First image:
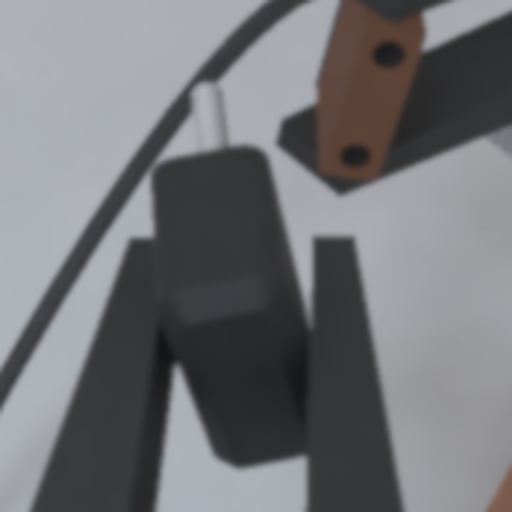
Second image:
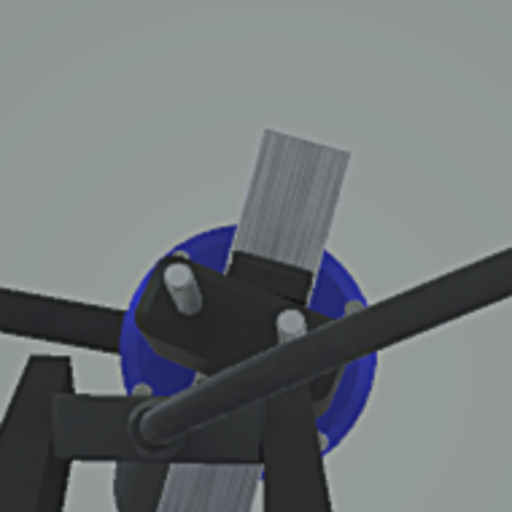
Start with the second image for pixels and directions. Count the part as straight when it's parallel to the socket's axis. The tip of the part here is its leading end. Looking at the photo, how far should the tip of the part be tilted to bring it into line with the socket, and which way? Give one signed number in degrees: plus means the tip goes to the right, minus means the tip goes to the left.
2°
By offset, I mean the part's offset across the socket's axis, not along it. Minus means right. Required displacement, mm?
9.3 mm
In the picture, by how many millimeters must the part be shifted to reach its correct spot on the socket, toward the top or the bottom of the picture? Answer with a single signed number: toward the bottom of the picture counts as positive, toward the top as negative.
+20.2 mm
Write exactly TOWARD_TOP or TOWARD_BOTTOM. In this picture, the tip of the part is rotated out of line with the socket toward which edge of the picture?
TOWARD_TOP
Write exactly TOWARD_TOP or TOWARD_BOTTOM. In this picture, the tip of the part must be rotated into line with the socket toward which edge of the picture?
TOWARD_BOTTOM
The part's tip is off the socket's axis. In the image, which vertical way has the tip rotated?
Up
